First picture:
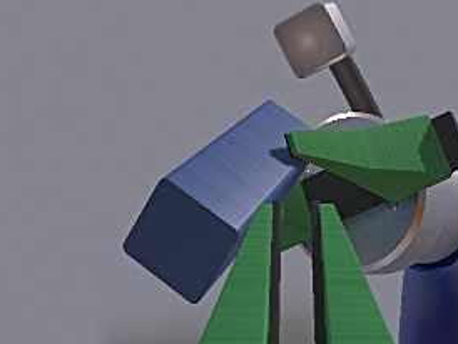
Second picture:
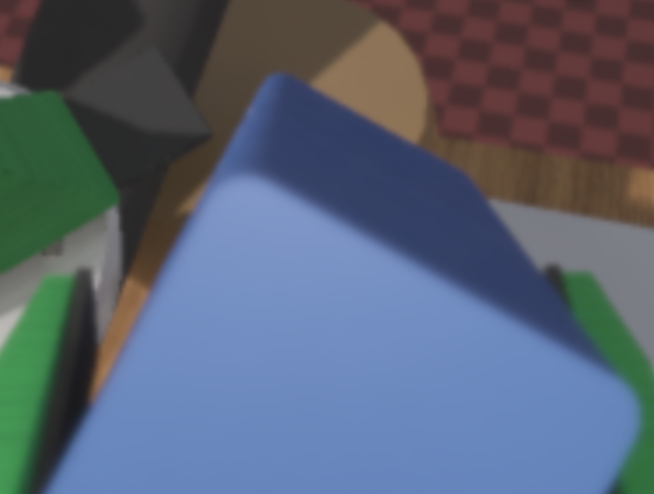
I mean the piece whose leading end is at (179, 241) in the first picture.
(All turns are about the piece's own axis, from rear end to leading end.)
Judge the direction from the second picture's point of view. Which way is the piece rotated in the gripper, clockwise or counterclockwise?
Clockwise
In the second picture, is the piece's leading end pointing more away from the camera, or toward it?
Away
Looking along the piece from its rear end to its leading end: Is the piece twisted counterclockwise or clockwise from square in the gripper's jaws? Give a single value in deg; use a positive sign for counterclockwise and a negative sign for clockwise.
-29.3
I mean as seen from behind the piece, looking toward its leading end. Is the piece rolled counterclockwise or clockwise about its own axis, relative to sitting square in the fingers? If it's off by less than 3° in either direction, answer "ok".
Clockwise
